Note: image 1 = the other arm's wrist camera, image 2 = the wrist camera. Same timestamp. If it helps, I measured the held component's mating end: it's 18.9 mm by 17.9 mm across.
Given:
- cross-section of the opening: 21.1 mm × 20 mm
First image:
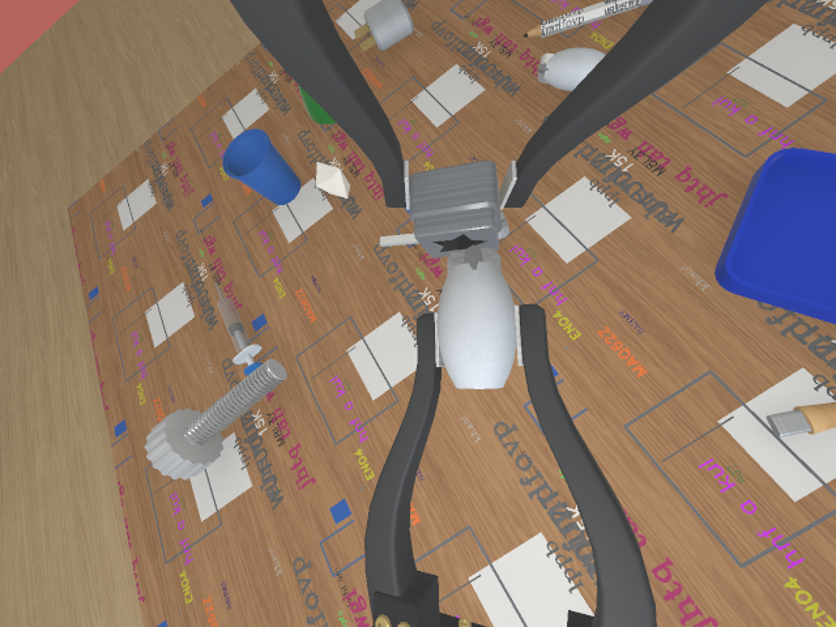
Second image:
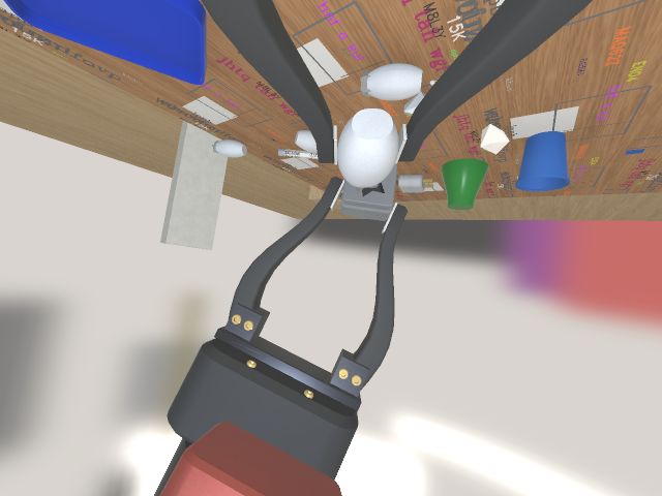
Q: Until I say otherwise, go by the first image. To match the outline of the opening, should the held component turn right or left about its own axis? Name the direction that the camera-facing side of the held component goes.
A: right
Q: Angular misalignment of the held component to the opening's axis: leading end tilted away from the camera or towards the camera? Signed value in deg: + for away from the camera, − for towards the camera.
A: 0.0
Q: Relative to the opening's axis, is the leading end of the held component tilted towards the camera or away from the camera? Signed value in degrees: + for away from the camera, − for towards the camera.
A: 0.0
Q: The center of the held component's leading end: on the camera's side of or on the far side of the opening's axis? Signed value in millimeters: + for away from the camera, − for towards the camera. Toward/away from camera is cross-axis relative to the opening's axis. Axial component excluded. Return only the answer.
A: -3.2
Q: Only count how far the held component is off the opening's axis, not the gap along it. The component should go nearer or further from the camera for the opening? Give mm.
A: Further, 3.2 mm.
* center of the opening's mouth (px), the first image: (459, 244)
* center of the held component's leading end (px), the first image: (472, 251)
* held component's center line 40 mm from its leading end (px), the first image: (478, 361)
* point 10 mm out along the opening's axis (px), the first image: (460, 270)
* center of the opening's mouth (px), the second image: (370, 181)
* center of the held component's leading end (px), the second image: (361, 180)
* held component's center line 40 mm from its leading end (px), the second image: (369, 137)
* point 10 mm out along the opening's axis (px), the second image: (373, 172)
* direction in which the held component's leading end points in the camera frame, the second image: [0.03, 0.22, 0.98]
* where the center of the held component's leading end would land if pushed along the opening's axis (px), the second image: (361, 183)
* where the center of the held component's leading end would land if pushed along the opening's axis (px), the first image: (472, 240)
